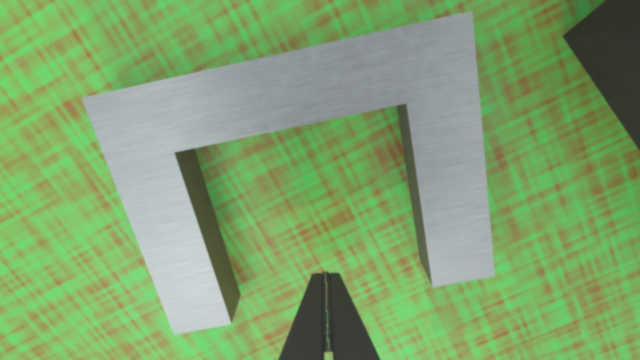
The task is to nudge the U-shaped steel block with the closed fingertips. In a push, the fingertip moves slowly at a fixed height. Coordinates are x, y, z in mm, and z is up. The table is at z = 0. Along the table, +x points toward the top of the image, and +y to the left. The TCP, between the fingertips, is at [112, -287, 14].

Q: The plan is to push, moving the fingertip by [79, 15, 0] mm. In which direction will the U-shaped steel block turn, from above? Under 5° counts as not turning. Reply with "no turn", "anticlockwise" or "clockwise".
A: no turn

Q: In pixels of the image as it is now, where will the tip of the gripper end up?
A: [281, 70]

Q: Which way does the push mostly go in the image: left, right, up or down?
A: up

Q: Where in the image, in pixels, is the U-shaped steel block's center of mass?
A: [298, 158]
